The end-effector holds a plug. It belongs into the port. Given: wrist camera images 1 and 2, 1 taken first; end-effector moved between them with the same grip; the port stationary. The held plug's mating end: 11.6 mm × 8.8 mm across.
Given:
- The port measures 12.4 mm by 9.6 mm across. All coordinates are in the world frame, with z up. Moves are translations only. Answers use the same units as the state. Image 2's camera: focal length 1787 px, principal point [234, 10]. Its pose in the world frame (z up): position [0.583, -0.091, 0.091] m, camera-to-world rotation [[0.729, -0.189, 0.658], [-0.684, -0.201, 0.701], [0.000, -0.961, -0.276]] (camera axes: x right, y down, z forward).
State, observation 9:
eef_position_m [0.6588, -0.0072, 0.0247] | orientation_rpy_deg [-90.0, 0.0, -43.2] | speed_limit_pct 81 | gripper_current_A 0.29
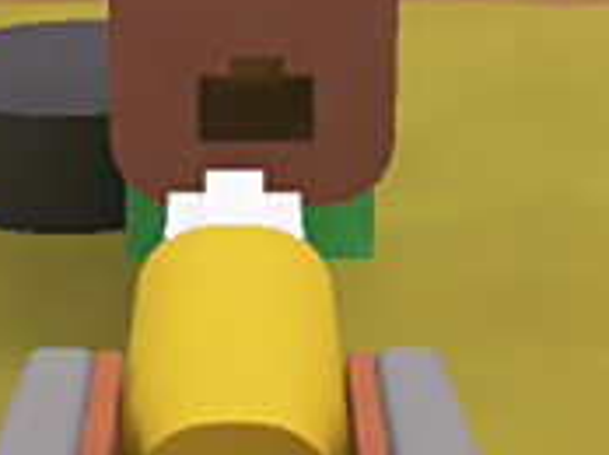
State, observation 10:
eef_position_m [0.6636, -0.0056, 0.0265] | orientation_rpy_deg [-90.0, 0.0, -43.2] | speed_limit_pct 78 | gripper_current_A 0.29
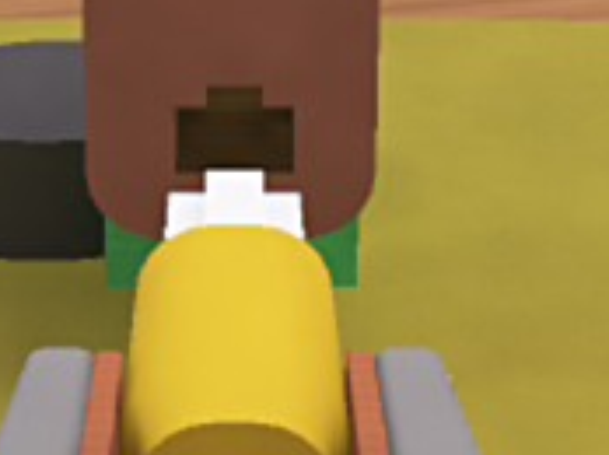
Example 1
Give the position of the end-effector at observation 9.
[0.6588, -0.0072, 0.0247]
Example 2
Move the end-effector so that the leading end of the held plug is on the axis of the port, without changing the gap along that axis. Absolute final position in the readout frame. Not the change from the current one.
[0.6636, -0.0056, 0.0266]
